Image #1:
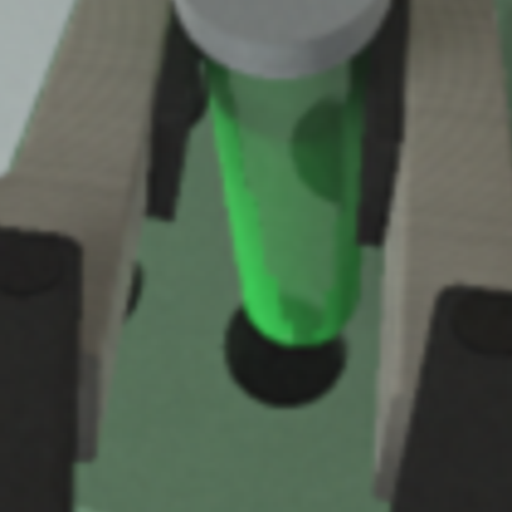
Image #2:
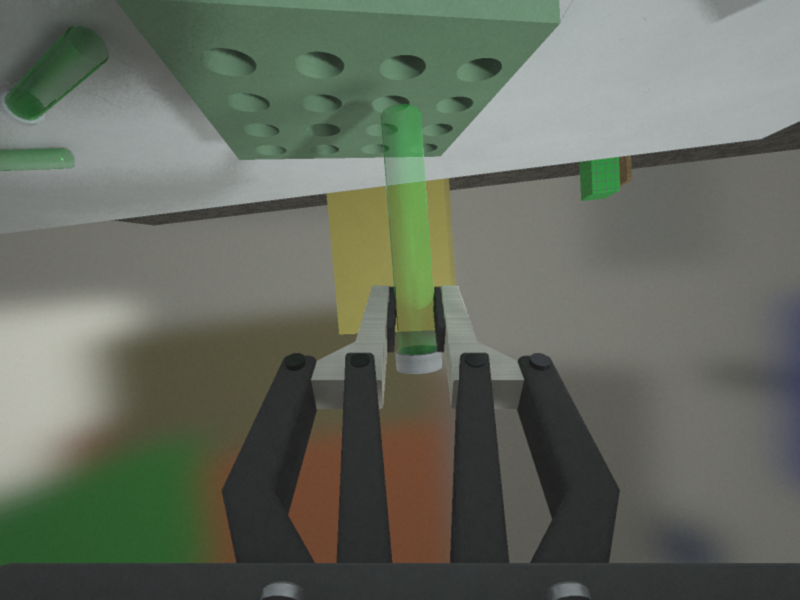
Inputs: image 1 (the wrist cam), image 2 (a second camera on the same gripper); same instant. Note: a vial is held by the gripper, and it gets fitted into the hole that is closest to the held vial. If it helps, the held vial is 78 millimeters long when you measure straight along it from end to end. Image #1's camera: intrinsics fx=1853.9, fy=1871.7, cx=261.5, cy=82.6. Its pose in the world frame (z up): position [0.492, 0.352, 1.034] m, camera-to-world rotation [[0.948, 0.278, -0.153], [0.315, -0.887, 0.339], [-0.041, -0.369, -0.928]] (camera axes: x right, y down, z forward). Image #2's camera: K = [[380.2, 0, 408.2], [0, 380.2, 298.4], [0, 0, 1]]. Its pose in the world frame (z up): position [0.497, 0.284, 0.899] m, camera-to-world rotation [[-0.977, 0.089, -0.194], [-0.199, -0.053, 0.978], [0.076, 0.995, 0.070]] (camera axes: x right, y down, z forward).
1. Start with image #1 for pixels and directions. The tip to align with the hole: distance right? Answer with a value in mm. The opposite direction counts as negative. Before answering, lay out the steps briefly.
Tip at [301, 288], hole at [285, 345]
Gap along the axis ≈ 10.6 mm
Pushed straight in, it lands at [304, 315]
Its miss has a component of 18.2 px right
Scale that way ≈ 9.39 px/mm
Offset = 18.2 / 9.39 = 1.9 mm
Final answer: -1.9
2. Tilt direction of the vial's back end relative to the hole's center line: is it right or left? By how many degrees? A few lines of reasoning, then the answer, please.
Tip at [301, 288]
50 mm back along its center line: [290, 103]
If it were straight, that would be at [287, 112]
The difference has a component of 2.4 px right
At about 13.08 px/mm, that's 2.4 / 13.08 = 0.2 mm
Its back end leans asin(0.2 / 50) = 0° that way
Final answer: 0 degrees
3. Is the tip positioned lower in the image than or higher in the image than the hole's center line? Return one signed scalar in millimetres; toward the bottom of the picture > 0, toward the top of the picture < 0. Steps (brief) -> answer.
Tip at [301, 288], hole at [285, 345]
Gap along the axis ≈ 10.6 mm
Pushed straight in, it lands at [304, 315]
Its miss has a component of 30.0 px toward the top of the picture
Scale that way ≈ 9.28 px/mm
Offset = 30.0 / 9.28 = 3.2 mm
Final answer: -3.2
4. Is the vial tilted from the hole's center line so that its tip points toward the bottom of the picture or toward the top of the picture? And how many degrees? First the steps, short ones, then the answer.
Tip at [301, 288]
50 mm back along its center line: [290, 103]
If it were straight, that would be at [287, 112]
The difference has a component of 8.6 px toward the top of the picture
At about 12.33 px/mm, that's 8.6 / 12.33 = 0.7 mm
Its back end leans asin(0.7 / 50) = 1° that way, so its tip points toward the bottom of the picture
Final answer: down, 1 degree
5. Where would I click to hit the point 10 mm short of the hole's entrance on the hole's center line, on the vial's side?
[283, 321]
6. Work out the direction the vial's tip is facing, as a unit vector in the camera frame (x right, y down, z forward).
[0.04, 0.38, 0.92]
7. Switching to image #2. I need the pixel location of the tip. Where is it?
[400, 112]
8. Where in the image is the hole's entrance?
[402, 68]
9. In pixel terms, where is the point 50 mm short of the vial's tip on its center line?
[412, 279]
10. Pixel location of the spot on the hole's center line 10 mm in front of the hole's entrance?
[405, 104]
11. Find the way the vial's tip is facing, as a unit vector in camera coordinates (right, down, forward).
[-0.07, -0.99, -0.08]
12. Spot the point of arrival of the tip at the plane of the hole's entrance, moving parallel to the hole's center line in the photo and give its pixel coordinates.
[397, 74]
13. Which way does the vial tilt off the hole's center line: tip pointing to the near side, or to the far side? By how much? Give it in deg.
near side, 1 degree
